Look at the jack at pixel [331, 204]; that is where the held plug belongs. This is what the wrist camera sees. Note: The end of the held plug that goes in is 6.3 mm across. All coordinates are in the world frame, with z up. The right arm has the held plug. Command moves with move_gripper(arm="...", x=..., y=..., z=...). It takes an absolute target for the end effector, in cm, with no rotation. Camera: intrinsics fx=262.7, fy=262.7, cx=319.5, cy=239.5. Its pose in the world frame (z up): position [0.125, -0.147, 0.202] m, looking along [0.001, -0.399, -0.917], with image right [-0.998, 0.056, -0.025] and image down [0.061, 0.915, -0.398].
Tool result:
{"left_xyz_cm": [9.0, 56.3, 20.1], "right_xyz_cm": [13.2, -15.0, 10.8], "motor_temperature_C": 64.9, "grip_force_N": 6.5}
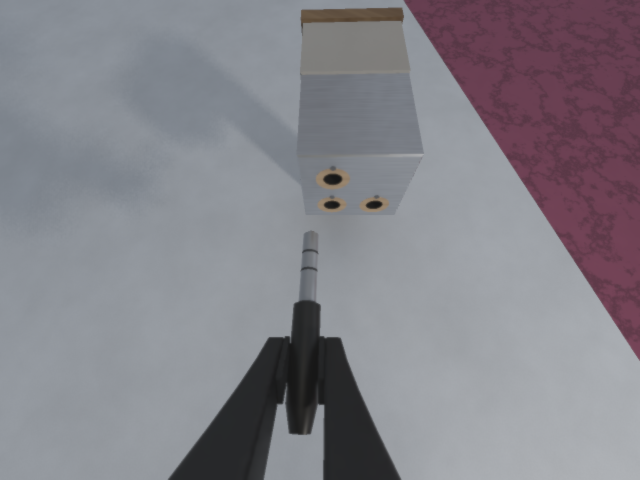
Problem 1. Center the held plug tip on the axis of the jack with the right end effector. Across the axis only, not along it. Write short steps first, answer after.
Now at [13.2, -15.0, 10.8]
Move by [-0.9, 0.1, 0.3]
x: 13.2 - 0.9 = 12.3
y: -15.0 + 0.1 = -14.9
z: 10.8 + 0.3 = 11.1
Final answer: move_gripper(arm="right", x=12.3, y=-14.9, z=11.1)

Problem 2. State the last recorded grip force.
6.5 N

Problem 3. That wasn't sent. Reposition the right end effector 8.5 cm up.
move_gripper(arm="right", x=13.2, y=-15.0, z=19.3)
